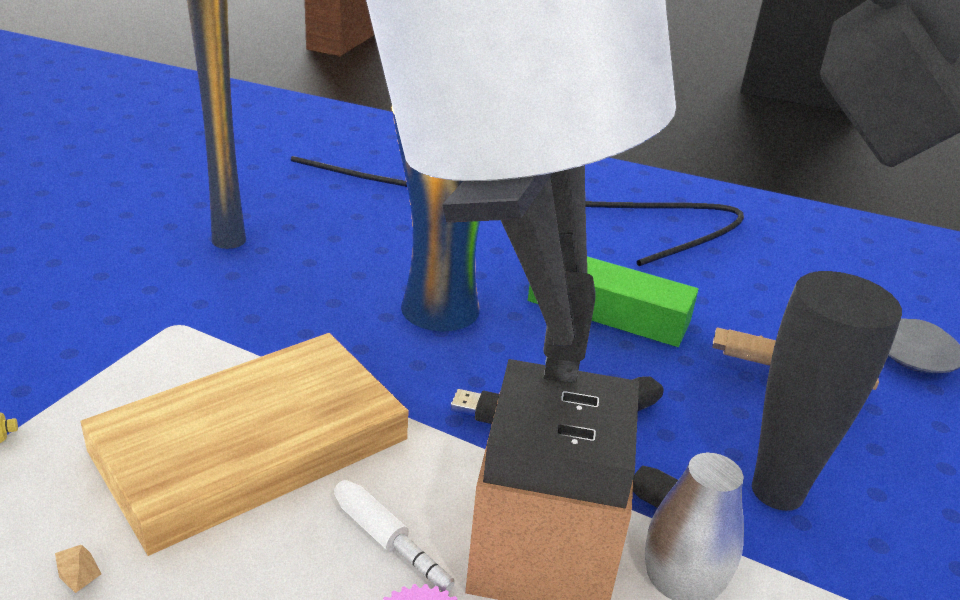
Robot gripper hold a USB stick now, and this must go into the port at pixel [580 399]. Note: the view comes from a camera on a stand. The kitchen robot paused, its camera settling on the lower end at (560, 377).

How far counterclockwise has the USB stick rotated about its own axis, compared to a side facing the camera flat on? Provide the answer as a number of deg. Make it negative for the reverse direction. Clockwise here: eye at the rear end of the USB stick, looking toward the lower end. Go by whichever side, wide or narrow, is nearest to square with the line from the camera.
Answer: +5

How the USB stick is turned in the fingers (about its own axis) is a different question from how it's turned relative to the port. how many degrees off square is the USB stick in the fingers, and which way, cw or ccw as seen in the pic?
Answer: 15° ccw

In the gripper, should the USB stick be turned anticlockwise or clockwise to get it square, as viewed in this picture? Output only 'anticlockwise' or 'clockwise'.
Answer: clockwise

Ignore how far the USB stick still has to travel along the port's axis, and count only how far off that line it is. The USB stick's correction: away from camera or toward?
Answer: Toward the camera.

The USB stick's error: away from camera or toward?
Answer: Away from the camera.

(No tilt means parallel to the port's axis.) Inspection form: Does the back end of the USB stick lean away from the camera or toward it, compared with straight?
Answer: The back end leans 3° toward the camera.

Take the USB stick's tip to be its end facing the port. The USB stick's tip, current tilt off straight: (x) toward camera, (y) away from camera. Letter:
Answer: y

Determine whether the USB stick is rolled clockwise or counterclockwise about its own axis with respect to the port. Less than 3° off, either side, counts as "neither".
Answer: counterclockwise

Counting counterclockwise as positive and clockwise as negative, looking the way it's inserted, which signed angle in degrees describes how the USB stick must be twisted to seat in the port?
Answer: -5°
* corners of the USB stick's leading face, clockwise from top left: (543, 371), (576, 375), (576, 383), (543, 379)
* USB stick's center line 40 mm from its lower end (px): (574, 288)
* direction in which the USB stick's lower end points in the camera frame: [-0.07, 0.80, 0.59]
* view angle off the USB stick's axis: 49°
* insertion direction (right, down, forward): [-0.08, 0.83, 0.55]
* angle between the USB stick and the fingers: 18°
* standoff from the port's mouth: 1.2 mm
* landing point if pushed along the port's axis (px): (559, 379)
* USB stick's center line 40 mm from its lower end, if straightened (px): (574, 285)
